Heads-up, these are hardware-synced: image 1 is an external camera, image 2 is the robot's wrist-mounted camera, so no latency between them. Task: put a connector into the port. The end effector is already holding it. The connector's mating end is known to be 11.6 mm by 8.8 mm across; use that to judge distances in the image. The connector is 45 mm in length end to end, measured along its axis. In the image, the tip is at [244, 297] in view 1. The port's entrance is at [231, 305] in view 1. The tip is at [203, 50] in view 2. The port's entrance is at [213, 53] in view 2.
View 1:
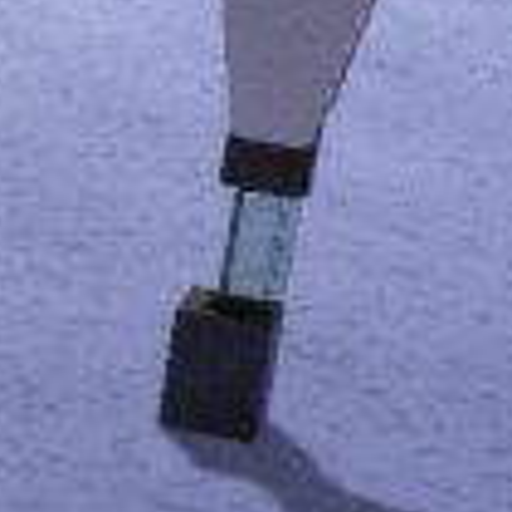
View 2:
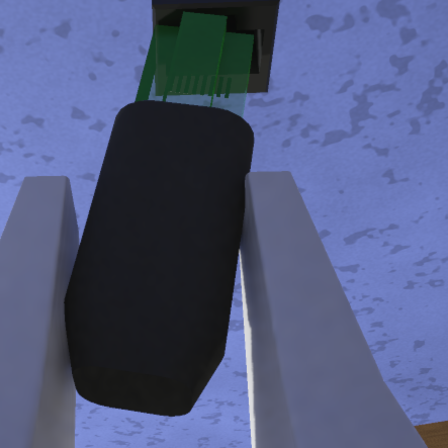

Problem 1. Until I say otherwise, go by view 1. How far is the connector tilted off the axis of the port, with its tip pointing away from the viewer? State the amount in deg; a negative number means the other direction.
-10.8

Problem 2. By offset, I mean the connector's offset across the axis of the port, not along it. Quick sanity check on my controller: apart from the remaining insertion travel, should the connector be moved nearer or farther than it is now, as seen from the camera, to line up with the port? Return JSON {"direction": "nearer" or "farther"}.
{"direction": "nearer"}

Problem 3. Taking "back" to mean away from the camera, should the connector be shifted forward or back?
forward

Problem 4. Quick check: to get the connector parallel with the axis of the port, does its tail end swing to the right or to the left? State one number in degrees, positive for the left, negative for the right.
1.0

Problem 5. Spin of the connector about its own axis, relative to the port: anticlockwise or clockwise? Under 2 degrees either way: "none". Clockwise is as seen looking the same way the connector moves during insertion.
none

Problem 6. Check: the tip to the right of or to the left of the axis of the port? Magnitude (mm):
1.6 mm right

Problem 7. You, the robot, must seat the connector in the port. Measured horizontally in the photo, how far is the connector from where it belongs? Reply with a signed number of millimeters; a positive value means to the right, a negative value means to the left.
+1.6 mm
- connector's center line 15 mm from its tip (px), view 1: [264, 191]
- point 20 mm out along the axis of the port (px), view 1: [254, 167]
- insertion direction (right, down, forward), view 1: [-0.15, 0.90, 0.40]
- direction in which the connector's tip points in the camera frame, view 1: [-0.18, 0.96, 0.22]
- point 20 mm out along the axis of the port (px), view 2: [224, 179]
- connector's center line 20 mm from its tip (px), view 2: [177, 177]
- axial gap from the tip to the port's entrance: 1.2 mm
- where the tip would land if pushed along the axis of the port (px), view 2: [203, 44]
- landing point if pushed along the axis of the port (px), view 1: [243, 305]
